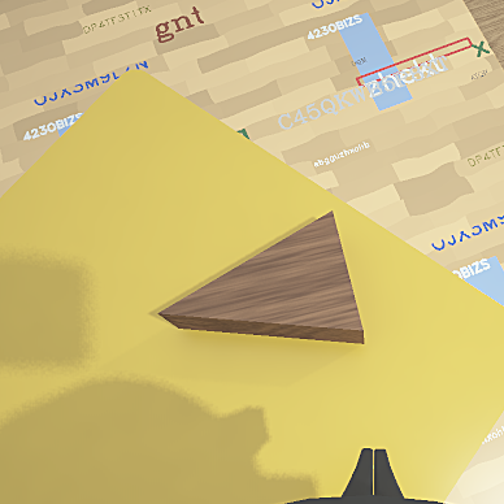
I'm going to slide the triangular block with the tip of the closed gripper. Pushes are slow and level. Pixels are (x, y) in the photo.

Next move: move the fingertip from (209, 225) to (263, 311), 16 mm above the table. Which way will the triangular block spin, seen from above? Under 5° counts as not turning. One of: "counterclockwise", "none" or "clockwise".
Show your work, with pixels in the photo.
In the photo, it goes mostly down.
The center of mass is at (289, 292).
The push's line passes left of the center of mass.
Pushing down, left of the center of mass, turns it counterclockwise.
Answer: counterclockwise
